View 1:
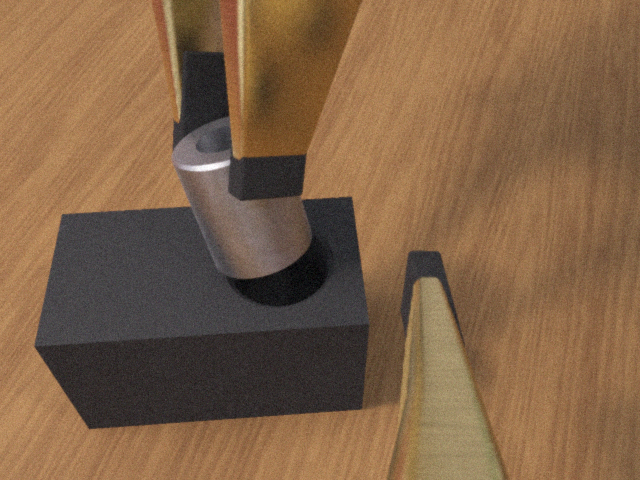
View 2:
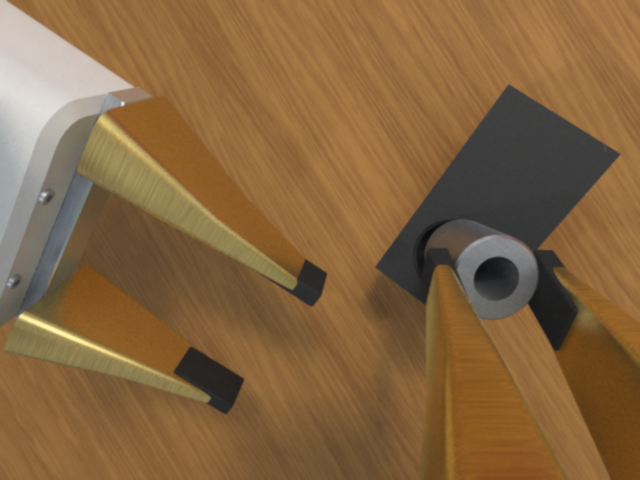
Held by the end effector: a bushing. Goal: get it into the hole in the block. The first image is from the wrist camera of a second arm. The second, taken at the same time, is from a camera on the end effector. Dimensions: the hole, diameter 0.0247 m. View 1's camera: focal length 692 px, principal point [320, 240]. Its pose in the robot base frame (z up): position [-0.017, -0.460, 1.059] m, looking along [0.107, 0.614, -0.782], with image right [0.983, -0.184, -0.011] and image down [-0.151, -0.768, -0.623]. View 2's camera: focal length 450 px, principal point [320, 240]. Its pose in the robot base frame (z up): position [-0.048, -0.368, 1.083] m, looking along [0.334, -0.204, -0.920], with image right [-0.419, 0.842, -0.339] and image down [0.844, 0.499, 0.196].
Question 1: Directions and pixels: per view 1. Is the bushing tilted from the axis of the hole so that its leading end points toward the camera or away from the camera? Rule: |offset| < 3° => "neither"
Toward

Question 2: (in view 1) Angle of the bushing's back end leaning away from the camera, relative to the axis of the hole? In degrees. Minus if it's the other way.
19

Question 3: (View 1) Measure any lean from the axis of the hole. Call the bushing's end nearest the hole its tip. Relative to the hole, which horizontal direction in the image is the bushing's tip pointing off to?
Right

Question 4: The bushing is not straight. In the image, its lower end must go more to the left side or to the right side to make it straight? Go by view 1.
left

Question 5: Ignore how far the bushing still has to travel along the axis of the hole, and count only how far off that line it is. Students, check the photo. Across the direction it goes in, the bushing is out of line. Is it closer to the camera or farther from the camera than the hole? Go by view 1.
Farther
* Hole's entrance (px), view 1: [279, 261]
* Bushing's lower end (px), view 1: [263, 246]
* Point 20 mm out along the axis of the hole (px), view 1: [274, 207]
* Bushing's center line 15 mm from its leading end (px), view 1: [244, 194]
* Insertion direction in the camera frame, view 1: [0.01, 0.62, 0.78]
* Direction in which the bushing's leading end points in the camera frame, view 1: [0.25, 0.80, 0.55]
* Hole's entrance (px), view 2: [451, 257]
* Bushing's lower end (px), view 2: [460, 254]
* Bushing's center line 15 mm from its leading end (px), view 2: [476, 265]
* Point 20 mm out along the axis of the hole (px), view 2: [446, 272]
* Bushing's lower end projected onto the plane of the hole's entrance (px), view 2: [460, 251]
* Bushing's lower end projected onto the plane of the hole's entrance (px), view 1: [264, 257]
